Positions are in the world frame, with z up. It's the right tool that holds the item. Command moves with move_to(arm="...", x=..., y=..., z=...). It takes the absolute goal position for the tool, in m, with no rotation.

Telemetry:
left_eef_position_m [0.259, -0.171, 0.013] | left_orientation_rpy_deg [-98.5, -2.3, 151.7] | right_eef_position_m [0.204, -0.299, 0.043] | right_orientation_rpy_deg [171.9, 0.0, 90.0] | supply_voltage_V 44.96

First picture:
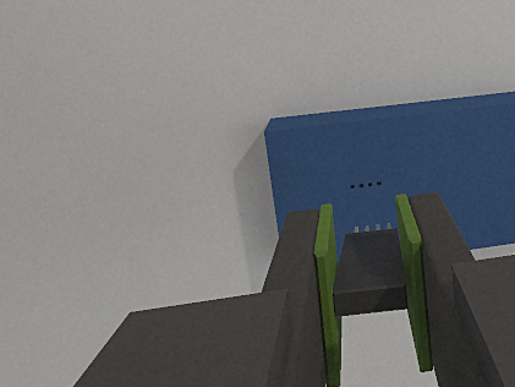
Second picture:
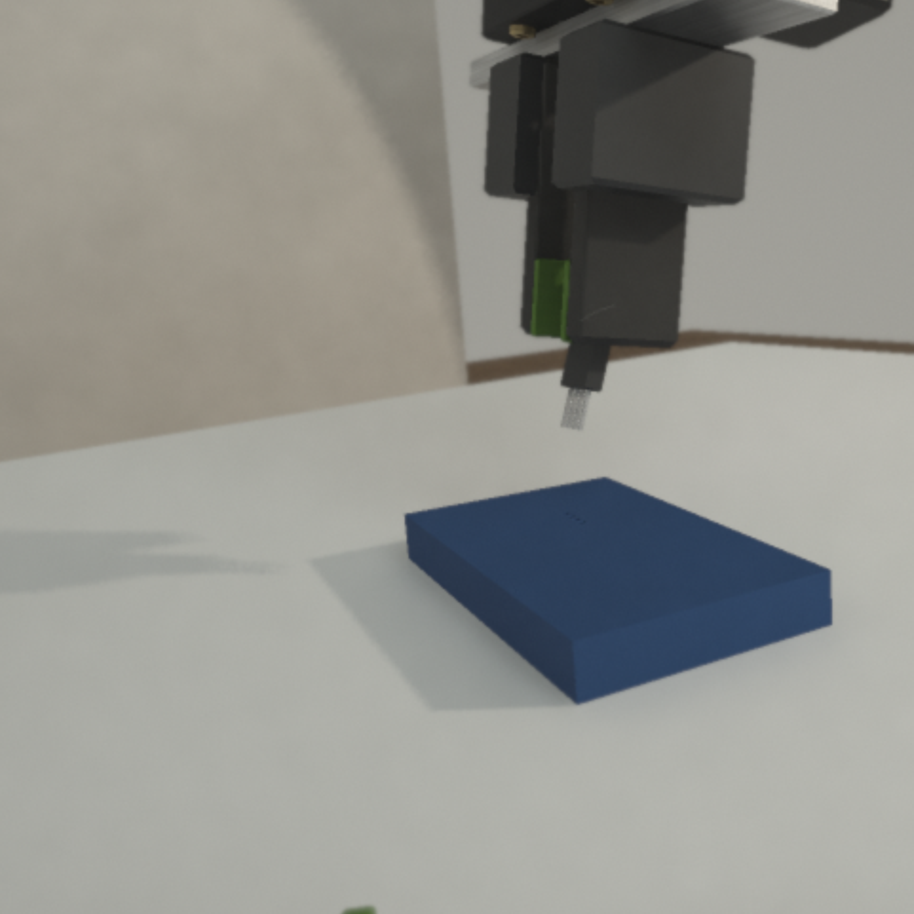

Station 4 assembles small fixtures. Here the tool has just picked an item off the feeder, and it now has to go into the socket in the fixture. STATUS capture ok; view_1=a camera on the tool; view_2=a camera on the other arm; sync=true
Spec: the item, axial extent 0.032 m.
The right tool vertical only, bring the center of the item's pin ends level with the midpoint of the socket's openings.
move_to(arm="right", x=0.204, y=-0.299, z=0.025)
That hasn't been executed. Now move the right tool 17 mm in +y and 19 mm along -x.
move_to(arm="right", x=0.185, y=-0.282, z=0.043)
